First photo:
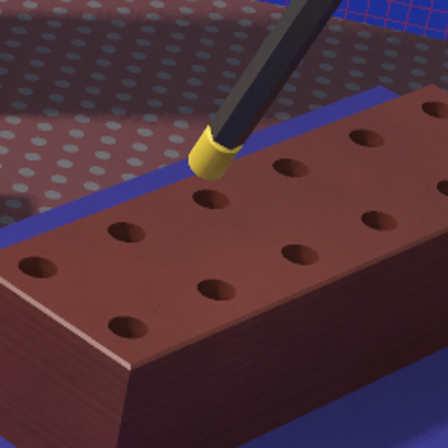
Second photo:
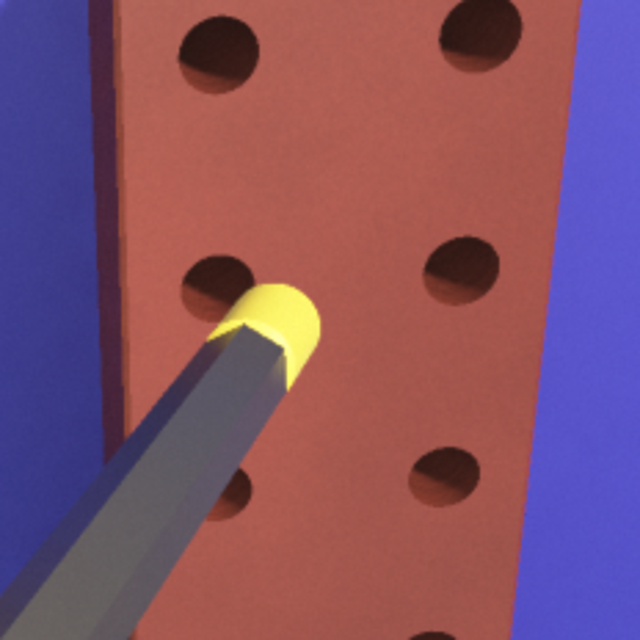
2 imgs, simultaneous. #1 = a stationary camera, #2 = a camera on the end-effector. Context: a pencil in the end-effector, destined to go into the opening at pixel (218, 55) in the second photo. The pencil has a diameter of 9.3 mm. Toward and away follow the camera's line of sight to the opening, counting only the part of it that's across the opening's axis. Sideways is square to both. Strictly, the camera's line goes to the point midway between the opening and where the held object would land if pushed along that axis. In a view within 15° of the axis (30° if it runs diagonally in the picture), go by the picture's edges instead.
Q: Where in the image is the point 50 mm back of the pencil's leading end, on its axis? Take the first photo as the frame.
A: (294, 33)
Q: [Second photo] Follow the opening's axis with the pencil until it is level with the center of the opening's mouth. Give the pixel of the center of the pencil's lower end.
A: (220, 191)
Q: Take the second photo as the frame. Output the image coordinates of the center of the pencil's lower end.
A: (277, 322)
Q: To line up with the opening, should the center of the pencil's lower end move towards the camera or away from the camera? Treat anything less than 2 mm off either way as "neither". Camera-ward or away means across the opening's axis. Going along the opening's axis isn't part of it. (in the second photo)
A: Towards
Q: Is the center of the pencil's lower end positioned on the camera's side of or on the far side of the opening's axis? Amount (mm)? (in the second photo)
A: Far side, 16 mm
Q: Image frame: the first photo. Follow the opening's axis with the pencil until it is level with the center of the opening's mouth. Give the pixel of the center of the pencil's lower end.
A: (177, 305)
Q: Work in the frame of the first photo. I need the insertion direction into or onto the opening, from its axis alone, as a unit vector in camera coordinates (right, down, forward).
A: [-0.14, 0.79, 0.60]
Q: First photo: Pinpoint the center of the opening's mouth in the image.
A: (128, 327)
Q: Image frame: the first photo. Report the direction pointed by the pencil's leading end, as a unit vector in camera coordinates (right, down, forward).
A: [-0.36, 0.47, 0.81]
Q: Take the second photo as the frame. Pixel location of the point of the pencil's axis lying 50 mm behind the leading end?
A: (121, 539)
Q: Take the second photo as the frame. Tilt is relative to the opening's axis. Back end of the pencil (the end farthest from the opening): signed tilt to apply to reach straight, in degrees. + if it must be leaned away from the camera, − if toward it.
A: 15°
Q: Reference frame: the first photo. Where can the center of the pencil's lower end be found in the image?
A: (204, 166)
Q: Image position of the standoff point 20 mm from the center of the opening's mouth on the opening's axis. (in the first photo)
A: (141, 255)
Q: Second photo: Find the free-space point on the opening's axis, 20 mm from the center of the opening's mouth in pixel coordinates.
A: (246, 106)
